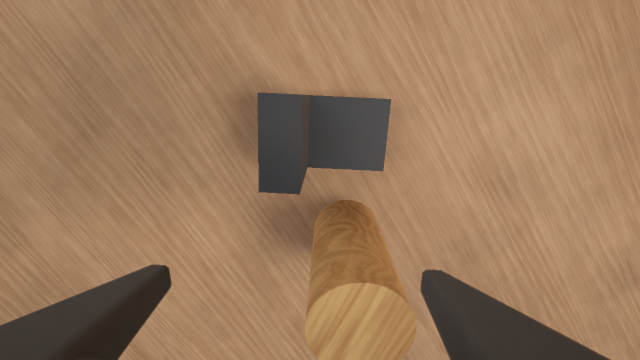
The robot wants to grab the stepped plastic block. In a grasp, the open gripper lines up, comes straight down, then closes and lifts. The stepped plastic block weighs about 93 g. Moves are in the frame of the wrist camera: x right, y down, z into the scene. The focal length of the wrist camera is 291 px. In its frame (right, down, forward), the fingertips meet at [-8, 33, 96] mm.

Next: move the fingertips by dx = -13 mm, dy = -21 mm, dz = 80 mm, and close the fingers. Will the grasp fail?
Yes.

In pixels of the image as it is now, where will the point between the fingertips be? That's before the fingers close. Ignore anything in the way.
[284, 198]
